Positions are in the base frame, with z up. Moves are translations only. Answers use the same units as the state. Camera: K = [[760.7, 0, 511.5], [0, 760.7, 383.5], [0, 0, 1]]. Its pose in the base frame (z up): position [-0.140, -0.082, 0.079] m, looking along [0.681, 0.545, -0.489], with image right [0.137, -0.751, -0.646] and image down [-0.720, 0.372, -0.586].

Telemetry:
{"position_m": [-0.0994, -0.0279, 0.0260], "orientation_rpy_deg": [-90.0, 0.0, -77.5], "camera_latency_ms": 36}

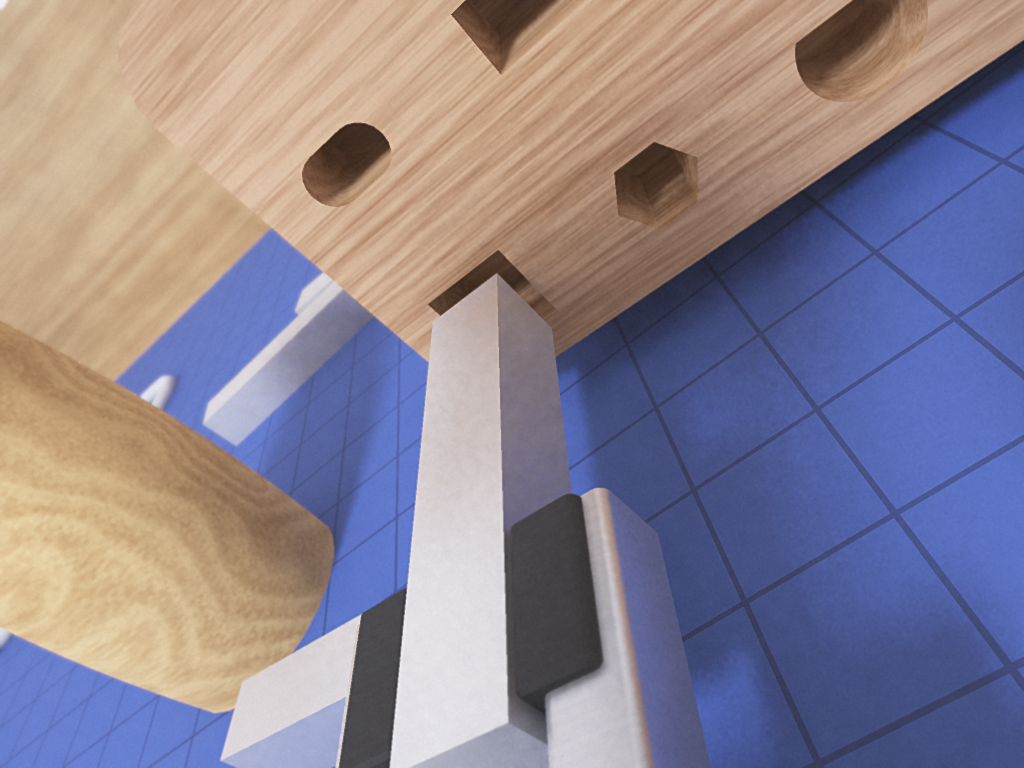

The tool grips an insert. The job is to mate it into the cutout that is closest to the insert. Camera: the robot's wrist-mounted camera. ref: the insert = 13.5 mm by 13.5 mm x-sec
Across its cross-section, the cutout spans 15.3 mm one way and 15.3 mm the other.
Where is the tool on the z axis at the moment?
0.0260 m
